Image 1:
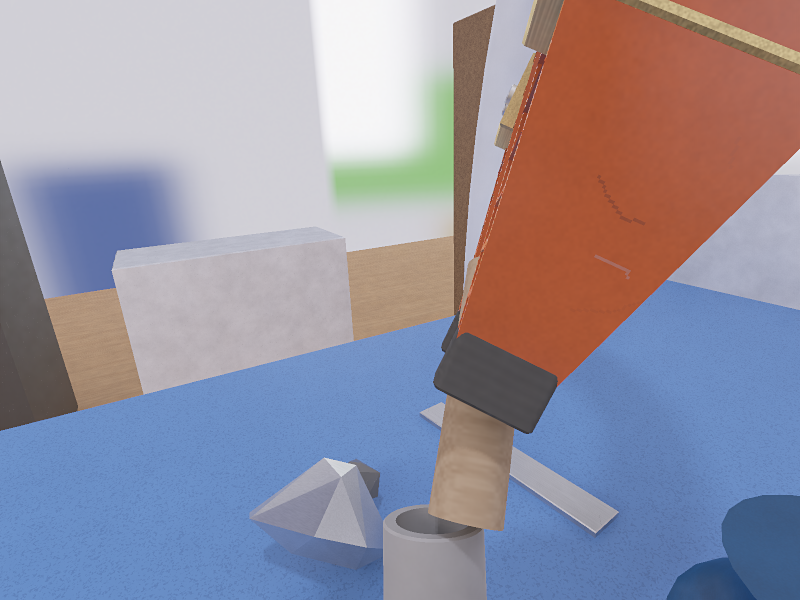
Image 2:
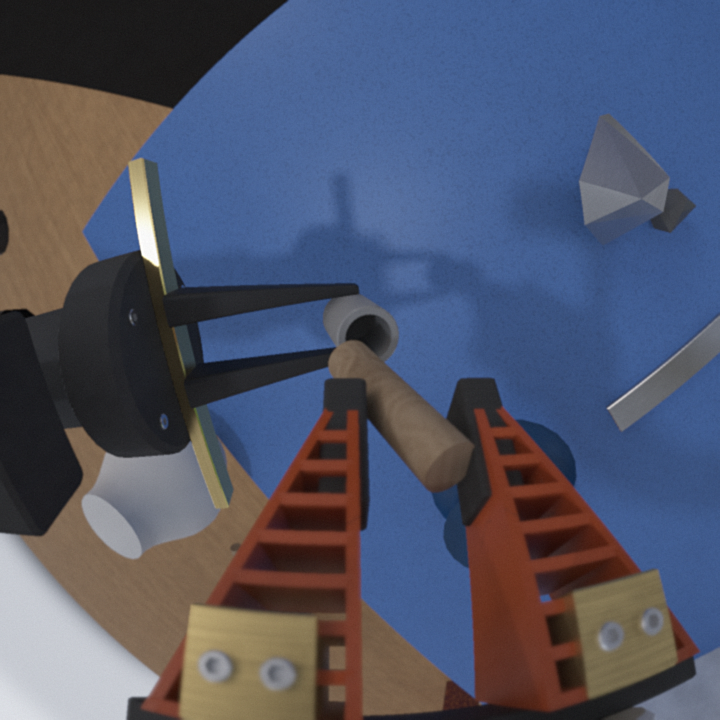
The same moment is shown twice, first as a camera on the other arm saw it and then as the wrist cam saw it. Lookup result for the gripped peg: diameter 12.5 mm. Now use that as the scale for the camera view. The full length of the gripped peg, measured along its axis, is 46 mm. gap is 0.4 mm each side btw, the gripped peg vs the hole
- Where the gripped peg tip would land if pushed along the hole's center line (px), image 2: [347, 358]
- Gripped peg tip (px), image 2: [349, 361]
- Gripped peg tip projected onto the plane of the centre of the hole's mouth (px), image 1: [465, 533]
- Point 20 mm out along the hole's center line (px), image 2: [389, 359]

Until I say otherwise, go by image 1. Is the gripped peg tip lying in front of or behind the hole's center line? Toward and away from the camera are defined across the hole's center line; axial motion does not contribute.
In front

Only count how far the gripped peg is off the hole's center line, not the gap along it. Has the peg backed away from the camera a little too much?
No
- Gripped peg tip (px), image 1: [465, 520]
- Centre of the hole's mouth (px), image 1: [432, 519]
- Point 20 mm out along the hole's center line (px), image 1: [430, 406]

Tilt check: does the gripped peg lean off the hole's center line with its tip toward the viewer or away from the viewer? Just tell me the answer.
Toward

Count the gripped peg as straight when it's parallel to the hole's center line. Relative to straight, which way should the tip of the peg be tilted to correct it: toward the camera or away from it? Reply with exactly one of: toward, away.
away

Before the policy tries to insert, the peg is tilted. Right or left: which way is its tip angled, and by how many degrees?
Left, 11 degrees

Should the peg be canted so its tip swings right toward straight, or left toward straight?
Right

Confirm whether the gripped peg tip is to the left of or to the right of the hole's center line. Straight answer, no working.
Right
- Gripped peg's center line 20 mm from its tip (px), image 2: [385, 398]
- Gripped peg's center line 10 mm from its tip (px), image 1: [473, 458]
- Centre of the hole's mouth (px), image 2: [368, 337]

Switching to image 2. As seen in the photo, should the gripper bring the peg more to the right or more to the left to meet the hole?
It should bring it more to the right.

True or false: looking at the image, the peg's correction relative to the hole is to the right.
True
